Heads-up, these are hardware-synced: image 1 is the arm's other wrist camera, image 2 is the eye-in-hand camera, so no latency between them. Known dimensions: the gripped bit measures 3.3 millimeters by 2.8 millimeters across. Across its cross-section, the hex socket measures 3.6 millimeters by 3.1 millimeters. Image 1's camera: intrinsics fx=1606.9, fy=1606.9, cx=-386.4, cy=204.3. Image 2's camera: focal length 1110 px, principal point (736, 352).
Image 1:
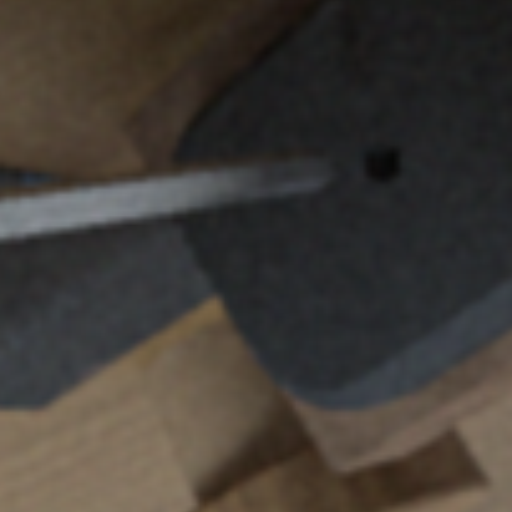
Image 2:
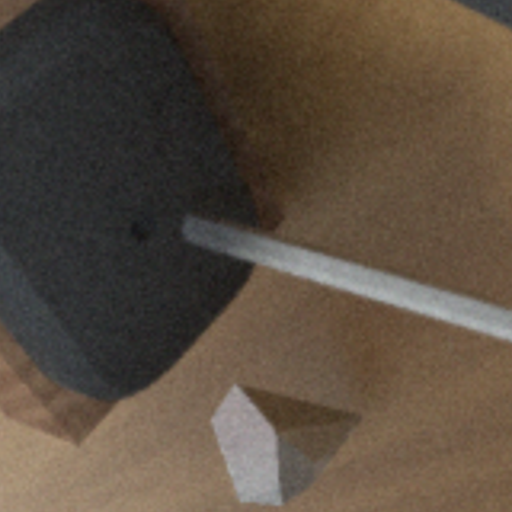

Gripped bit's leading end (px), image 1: (316, 167)
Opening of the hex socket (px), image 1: (382, 162)
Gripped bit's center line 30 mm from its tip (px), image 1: (22, 210)
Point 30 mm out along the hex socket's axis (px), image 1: (112, 192)
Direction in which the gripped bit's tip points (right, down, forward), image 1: [0.87, -0.11, 0.48]
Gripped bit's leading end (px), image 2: (192, 226)
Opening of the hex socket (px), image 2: (144, 225)
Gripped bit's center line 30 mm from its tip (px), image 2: (450, 303)
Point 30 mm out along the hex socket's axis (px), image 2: (397, 310)
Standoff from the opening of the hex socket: 6 mm
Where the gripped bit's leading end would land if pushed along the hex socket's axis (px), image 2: (145, 210)
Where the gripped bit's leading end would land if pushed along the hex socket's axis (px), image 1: (363, 162)
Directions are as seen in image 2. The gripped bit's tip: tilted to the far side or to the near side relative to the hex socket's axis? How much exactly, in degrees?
Far side, 2 degrees
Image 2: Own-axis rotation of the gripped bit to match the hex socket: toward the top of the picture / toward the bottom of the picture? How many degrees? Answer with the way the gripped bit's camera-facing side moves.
Unclear from this view: probably between 20 degrees up and 9 degrees down. I'd look again from closer, or from another side.
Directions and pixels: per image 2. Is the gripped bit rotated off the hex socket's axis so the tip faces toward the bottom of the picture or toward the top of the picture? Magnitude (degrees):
Down, 1 degree
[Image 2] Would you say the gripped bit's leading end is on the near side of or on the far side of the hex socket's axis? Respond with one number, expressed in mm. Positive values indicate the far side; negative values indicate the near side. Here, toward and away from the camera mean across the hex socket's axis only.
-1
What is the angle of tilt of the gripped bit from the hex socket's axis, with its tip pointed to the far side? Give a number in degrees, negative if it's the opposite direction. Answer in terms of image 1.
-2
